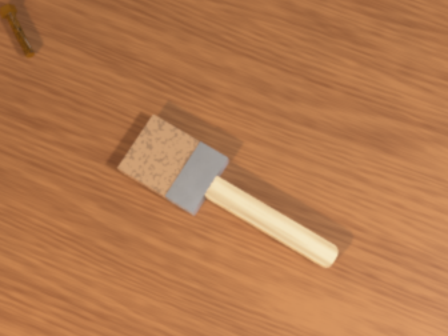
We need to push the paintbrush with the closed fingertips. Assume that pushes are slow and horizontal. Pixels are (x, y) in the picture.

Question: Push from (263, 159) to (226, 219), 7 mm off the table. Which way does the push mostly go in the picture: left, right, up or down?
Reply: down

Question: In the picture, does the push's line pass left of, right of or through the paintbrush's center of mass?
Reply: Right of it

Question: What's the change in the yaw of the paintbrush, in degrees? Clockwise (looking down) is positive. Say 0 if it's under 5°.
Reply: 24
